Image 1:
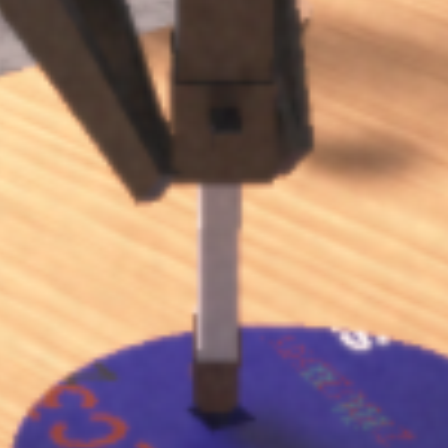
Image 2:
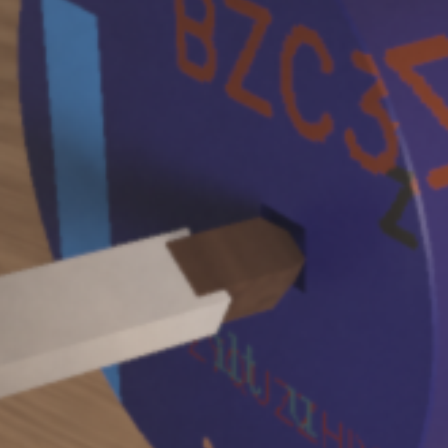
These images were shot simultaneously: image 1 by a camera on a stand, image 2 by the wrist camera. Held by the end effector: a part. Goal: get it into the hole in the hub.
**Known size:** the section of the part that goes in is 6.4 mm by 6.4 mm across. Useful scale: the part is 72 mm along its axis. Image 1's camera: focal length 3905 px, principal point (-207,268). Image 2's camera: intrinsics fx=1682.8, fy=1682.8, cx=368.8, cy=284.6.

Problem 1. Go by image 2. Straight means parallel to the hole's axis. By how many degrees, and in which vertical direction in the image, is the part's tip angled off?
3° down
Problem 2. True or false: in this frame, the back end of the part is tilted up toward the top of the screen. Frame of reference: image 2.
True
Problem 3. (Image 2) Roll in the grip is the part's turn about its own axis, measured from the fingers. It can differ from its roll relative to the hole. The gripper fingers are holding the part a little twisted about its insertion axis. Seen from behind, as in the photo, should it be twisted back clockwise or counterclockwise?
Counterclockwise
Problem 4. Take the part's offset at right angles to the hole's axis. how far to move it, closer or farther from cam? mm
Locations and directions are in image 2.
farther, 1.4 mm
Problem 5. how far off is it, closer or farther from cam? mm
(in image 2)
closer, 1.4 mm
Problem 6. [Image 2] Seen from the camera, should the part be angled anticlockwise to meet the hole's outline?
Yes
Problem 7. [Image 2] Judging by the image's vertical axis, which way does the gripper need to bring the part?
Up
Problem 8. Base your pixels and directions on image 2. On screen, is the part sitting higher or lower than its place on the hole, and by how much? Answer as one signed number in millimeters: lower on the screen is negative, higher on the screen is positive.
-1.0 mm
